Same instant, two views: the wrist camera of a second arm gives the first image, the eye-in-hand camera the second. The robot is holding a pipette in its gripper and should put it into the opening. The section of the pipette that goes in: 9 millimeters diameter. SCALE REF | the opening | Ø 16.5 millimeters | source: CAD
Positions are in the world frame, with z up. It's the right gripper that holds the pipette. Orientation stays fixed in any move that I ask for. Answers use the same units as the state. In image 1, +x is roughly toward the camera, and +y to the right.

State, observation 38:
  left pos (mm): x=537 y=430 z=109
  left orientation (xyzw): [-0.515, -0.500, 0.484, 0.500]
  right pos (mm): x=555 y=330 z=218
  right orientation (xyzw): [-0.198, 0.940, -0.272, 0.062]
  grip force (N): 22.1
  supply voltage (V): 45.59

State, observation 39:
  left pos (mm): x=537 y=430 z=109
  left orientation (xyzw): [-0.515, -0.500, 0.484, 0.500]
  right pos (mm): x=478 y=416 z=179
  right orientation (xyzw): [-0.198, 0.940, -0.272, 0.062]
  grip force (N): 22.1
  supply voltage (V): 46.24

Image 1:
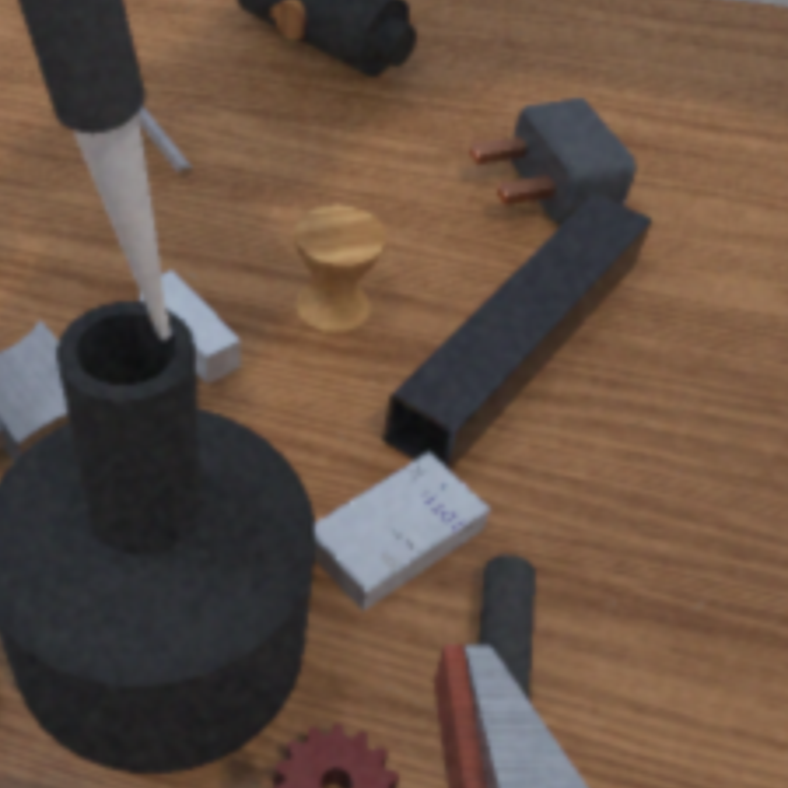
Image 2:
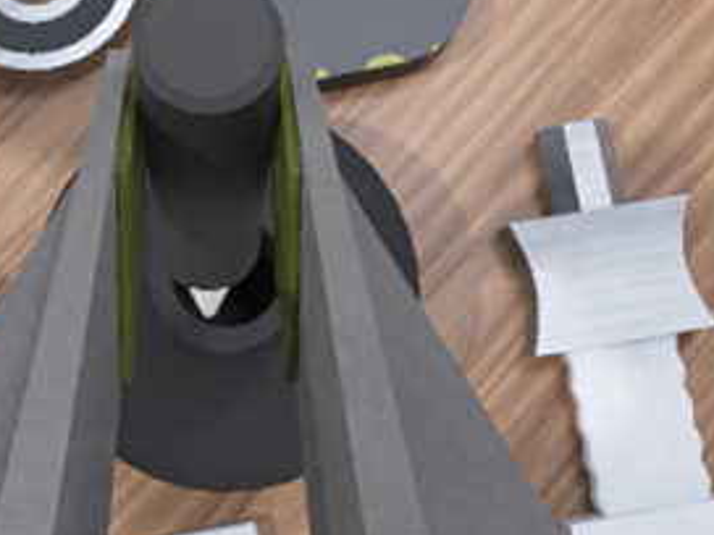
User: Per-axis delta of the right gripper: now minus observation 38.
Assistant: x=-77 y=86 z=-39
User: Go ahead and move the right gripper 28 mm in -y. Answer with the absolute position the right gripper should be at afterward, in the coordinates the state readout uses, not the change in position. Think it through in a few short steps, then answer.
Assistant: Now at x=478 y=416 z=179
Move by x=0 y=-28 z=0
x: 478 + 0 = 478
y: 416 - 28 = 388
z: 179 + 0 = 179
=> x=478 y=388 z=179
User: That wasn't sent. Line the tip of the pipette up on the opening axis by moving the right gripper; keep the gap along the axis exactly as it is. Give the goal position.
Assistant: x=478 y=410 z=179
